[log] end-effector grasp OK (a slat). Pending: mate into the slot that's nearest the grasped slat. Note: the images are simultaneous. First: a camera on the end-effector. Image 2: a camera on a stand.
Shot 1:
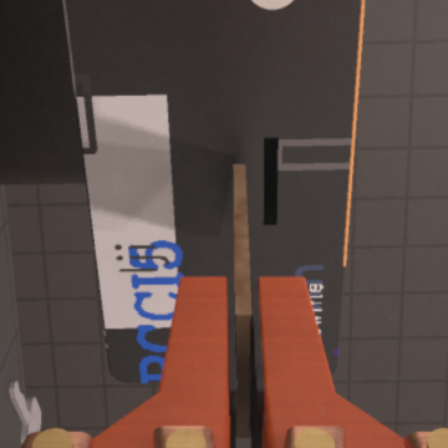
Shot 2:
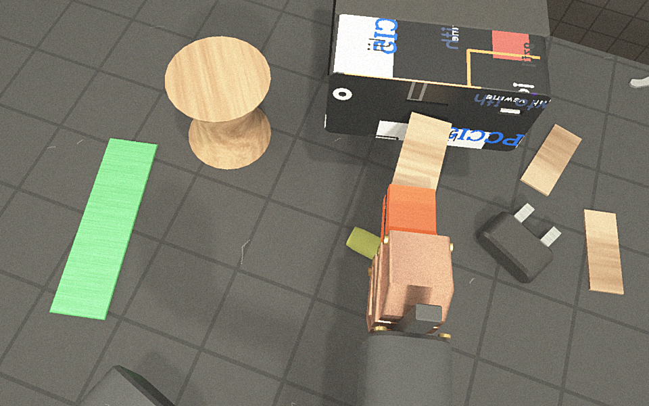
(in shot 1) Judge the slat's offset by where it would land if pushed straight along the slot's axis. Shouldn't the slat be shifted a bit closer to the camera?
Yes
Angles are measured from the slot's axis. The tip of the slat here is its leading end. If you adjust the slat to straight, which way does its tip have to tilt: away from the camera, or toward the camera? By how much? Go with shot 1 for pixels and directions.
Toward the camera, 11 degrees
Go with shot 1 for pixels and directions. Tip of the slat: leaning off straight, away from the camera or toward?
Away
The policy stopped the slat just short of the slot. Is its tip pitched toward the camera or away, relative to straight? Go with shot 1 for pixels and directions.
Its tip is pitched away from the camera.
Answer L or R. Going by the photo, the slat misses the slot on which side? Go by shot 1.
L
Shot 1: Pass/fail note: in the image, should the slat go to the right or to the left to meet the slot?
To the right
